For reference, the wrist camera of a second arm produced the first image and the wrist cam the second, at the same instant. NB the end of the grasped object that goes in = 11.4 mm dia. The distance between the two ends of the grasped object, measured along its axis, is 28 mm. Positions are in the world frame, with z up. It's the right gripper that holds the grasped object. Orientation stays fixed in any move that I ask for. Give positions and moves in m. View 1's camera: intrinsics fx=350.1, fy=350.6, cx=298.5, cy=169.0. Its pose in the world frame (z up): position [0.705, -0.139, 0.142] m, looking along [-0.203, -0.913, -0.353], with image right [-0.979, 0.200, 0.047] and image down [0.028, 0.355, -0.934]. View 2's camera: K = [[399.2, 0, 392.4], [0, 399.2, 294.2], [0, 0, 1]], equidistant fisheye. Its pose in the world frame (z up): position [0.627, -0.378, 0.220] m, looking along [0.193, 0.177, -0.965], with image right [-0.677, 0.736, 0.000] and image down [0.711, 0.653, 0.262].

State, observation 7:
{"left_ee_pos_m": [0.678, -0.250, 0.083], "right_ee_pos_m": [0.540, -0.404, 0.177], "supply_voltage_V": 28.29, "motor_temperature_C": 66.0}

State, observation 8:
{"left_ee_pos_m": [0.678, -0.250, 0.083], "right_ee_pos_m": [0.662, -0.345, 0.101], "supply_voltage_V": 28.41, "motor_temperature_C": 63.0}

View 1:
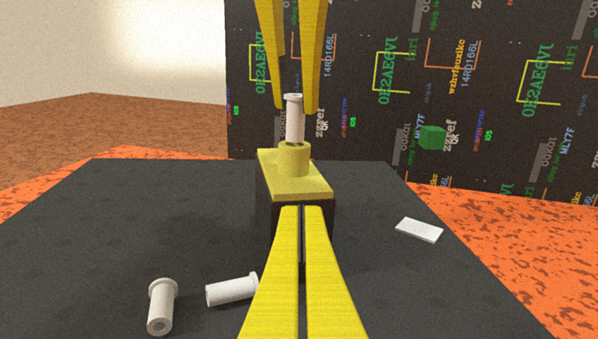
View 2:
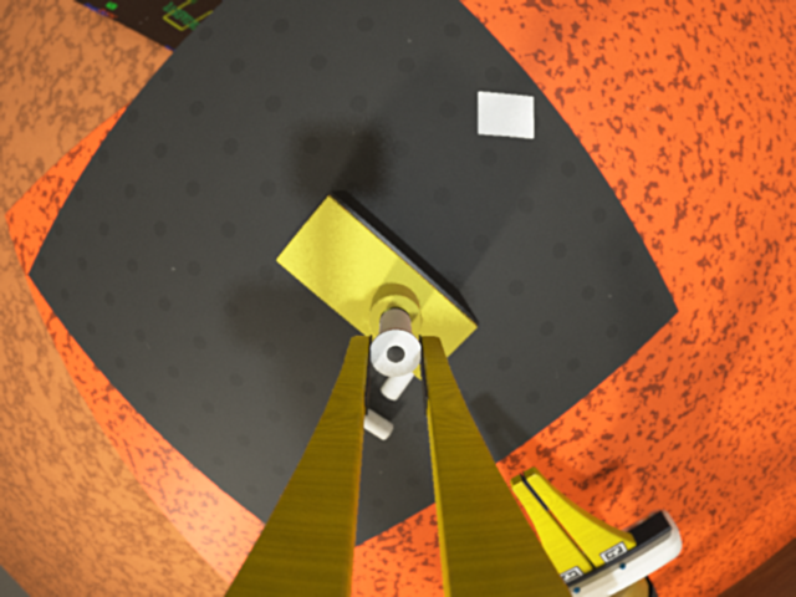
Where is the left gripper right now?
[0.678, -0.250, 0.083]
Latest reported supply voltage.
28.41 V
